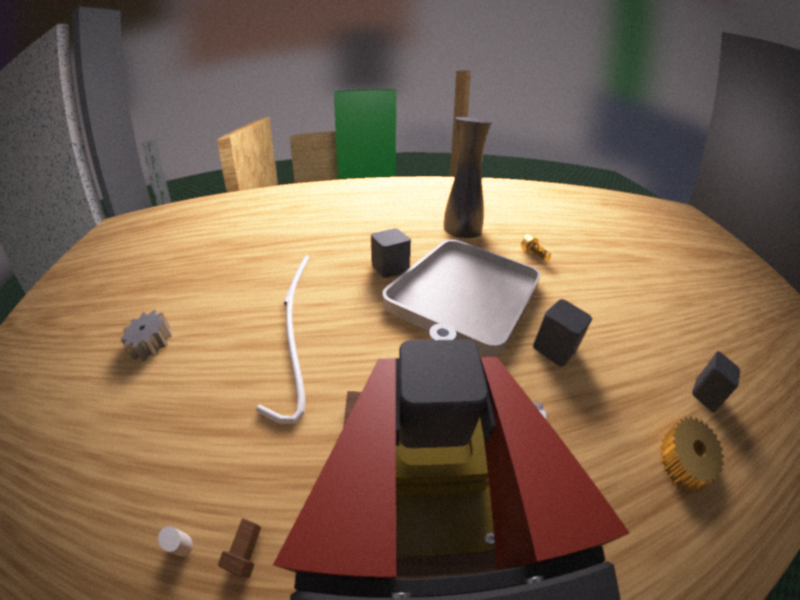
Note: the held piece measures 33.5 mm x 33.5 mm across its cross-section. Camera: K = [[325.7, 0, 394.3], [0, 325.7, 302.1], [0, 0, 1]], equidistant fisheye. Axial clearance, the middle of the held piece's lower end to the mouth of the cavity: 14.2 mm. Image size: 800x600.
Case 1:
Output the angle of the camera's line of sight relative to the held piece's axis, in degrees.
32 deg
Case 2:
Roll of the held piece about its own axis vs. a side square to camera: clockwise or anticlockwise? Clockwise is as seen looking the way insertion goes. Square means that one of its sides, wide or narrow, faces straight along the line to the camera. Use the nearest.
Anticlockwise
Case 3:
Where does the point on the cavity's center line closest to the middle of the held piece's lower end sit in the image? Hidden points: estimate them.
(437, 417)
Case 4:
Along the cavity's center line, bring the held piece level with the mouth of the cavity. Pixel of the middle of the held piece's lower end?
(430, 431)
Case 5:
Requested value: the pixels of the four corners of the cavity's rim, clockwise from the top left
(398, 402), (465, 401), (474, 462), (398, 465)
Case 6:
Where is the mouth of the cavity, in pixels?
(434, 431)
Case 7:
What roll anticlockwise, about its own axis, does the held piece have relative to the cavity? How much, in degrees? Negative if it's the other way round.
0
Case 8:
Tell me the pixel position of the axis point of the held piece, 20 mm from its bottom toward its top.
(437, 393)
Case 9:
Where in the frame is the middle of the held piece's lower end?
(433, 417)
